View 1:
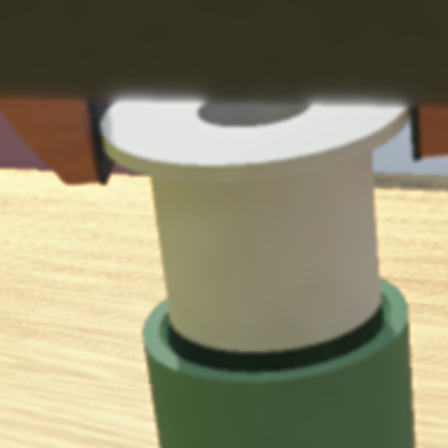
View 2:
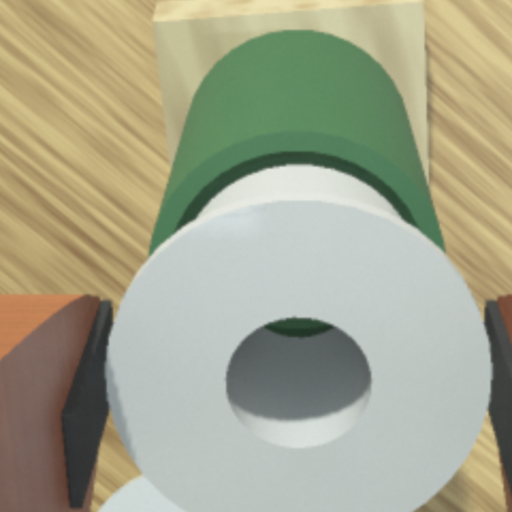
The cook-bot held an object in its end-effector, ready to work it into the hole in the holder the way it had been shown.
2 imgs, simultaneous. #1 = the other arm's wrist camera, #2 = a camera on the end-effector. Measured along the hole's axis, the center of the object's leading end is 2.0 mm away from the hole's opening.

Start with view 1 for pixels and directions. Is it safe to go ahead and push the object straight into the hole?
Yes. It's lined up and straight, so push it straight in.
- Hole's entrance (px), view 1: (274, 318)
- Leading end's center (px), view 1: (274, 301)
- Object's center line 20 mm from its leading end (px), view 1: (258, 144)
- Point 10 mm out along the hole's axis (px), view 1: (266, 242)
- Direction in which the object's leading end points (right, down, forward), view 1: [0.10, 0.82, 0.56]
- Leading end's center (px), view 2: (299, 281)
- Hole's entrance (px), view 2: (297, 277)
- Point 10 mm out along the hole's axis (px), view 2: (297, 314)
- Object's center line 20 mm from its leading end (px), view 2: (298, 362)
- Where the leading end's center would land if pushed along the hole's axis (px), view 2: (299, 274)
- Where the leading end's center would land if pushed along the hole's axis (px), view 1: (276, 316)
